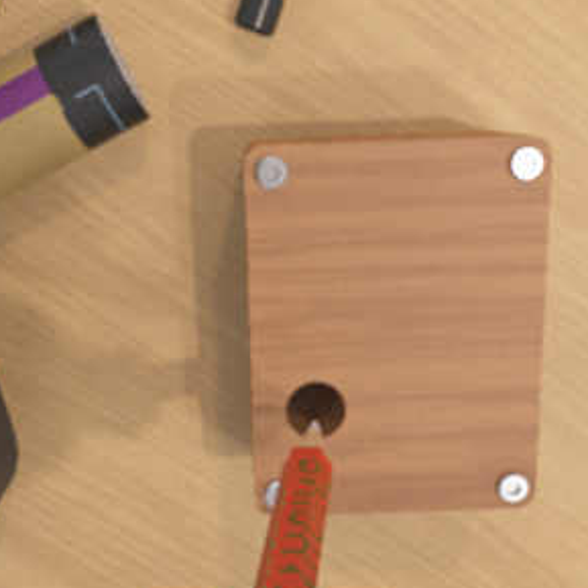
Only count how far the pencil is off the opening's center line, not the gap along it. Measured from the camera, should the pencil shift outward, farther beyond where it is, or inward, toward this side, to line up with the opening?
Inward

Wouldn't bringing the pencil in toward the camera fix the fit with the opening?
Yes

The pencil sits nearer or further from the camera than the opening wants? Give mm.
Further, 0.9 mm.

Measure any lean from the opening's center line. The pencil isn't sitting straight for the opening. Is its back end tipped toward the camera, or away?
Away

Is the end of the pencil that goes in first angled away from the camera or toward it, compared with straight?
toward

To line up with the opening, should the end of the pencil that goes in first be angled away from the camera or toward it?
away

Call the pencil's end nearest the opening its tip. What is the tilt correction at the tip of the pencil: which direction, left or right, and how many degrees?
Left, 9°

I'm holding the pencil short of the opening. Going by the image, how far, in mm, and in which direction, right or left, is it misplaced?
0.8 mm, left

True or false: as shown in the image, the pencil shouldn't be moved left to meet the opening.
True
